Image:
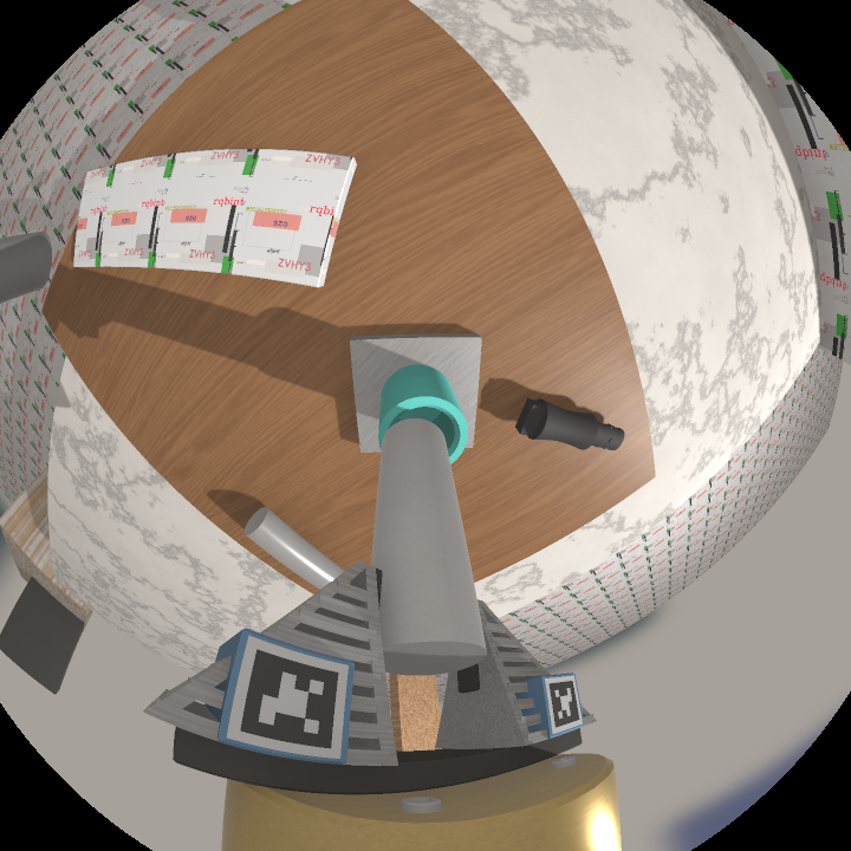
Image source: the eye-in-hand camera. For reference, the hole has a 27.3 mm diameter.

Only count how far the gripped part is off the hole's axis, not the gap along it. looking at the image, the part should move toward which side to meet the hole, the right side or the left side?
the right side
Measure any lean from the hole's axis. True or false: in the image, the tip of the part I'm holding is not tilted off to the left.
True
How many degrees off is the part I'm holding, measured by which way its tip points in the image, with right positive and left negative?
2.1°
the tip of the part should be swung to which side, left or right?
left
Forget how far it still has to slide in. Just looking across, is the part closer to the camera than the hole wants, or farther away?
farther away
